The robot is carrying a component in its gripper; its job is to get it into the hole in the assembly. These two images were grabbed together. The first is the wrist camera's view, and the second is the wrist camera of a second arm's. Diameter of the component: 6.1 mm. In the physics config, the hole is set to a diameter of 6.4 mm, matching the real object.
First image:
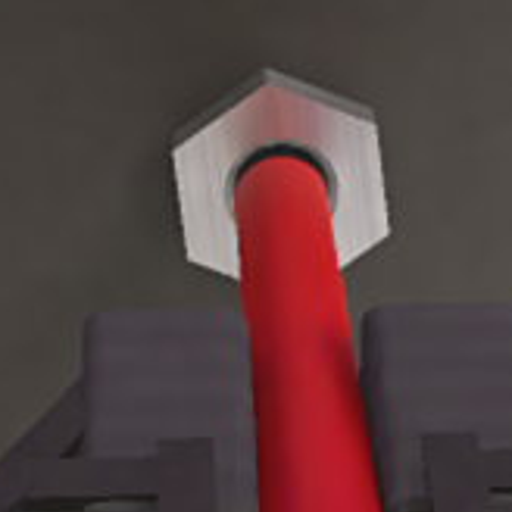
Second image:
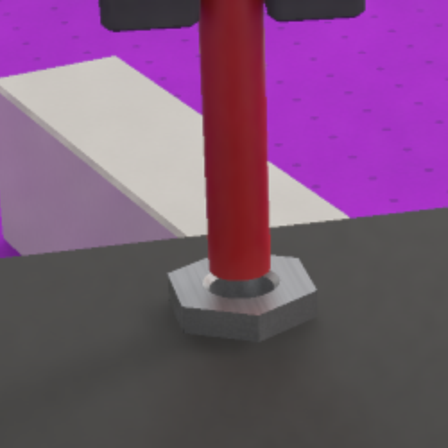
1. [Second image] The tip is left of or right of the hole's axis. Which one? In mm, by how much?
0 mm
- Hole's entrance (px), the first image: [281, 192]
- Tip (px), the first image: [280, 201]
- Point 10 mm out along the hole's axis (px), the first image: [289, 256]
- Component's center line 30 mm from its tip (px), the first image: [307, 422]
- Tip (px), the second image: [239, 267]
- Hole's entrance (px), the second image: [241, 281]
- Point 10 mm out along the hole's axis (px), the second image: [238, 186]
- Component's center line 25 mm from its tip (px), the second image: [231, 18]
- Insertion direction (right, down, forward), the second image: [0.02, 0.86, 0.51]
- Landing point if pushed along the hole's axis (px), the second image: [240, 281]
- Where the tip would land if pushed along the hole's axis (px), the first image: [279, 192]

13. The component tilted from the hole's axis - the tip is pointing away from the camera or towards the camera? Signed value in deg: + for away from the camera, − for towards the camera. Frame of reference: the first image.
0
